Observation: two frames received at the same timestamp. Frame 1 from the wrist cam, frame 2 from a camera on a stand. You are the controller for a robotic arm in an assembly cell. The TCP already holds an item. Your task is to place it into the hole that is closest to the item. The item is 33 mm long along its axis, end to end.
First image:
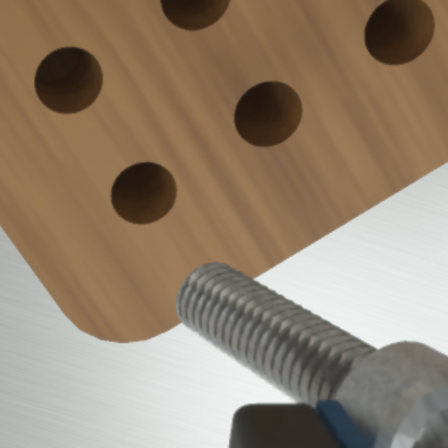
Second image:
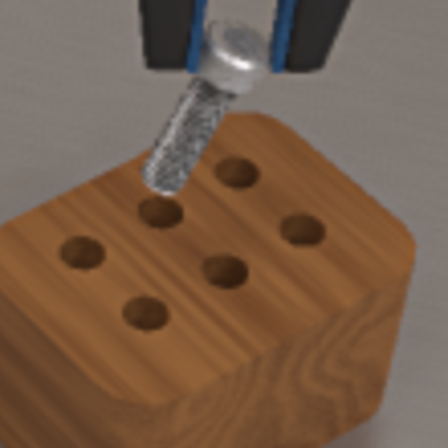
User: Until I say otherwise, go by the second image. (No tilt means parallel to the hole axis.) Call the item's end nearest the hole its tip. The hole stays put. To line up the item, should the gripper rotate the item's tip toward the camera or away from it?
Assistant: Rotate the tip 6° away from the camera.

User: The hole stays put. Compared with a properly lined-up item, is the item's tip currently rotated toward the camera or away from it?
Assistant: The tip is rotated 6° toward the camera.

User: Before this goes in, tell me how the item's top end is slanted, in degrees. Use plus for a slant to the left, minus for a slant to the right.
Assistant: -18°
